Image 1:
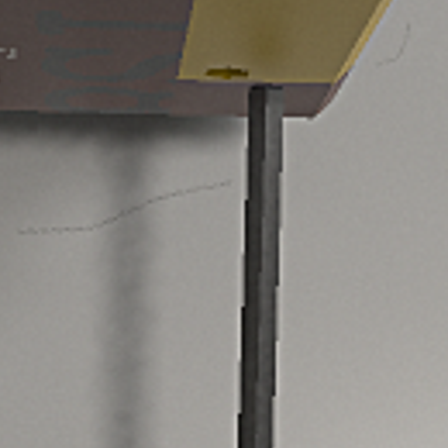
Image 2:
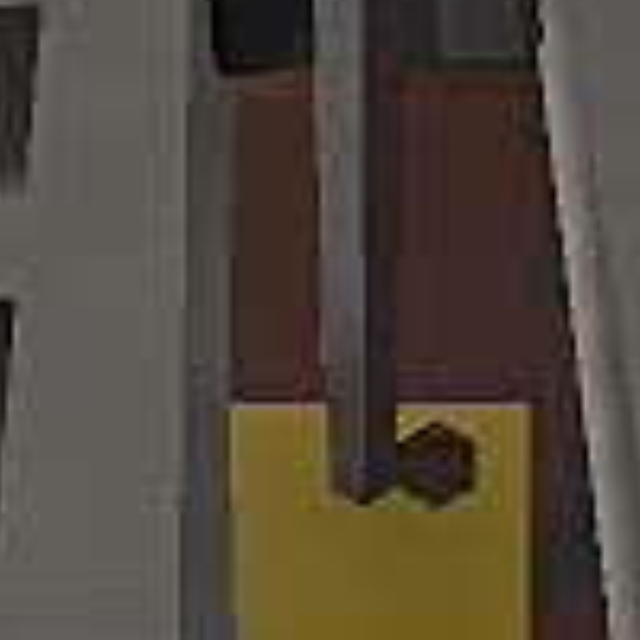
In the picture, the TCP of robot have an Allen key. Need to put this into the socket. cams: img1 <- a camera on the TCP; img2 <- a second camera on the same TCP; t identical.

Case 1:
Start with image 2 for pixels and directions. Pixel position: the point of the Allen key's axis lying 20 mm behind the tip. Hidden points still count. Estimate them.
[361, 314]

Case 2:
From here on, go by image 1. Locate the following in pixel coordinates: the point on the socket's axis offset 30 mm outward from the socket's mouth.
[223, 440]

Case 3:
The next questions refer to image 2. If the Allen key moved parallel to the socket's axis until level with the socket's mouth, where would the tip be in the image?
[363, 477]

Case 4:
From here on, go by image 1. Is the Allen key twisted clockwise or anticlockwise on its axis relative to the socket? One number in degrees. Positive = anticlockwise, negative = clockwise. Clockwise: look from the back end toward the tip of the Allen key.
5

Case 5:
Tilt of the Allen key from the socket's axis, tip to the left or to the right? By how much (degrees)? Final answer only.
right, 1 degree

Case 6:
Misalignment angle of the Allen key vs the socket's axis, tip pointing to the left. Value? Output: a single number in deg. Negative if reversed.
-1

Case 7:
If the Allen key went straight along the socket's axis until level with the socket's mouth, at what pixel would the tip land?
[266, 72]

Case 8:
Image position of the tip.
[266, 87]

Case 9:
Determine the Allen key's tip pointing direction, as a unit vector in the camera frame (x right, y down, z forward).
[0.03, -0.99, 0.16]

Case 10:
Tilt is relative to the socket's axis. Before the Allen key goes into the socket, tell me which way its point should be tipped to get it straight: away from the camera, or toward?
Away

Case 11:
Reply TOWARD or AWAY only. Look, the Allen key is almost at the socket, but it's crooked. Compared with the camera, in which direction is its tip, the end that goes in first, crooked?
TOWARD

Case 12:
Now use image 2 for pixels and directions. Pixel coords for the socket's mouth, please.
[436, 464]

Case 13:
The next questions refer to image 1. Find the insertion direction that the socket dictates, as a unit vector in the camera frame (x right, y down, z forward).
[0.01, -0.97, 0.25]

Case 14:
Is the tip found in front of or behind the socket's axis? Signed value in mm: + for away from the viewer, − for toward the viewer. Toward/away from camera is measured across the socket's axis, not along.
0

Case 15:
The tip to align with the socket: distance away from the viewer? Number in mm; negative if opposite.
0

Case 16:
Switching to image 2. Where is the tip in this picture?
[362, 472]

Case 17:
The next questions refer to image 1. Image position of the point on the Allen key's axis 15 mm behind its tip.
[260, 270]

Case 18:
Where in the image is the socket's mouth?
[227, 73]

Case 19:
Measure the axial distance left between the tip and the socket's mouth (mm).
1 mm

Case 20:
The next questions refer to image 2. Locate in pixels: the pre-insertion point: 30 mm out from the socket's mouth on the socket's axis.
[435, 284]

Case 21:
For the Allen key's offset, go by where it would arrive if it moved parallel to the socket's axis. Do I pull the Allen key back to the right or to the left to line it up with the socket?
right

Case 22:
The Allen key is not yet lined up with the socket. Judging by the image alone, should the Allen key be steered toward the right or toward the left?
Toward the right
